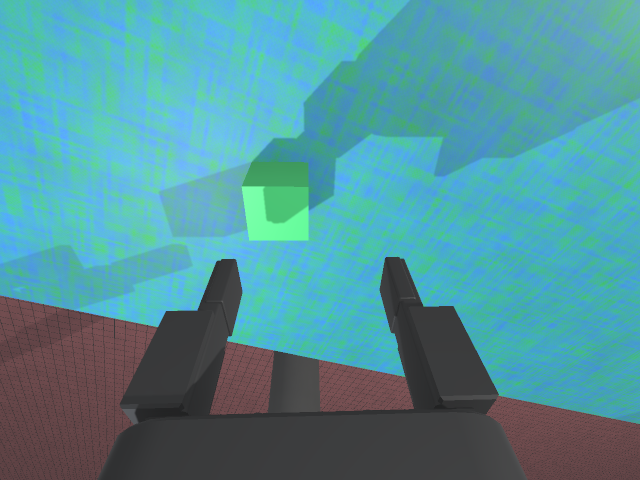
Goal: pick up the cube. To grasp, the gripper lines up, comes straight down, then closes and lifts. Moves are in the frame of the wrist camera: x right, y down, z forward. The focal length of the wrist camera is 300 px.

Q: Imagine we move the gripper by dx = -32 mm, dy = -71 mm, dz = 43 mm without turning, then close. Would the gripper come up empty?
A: No
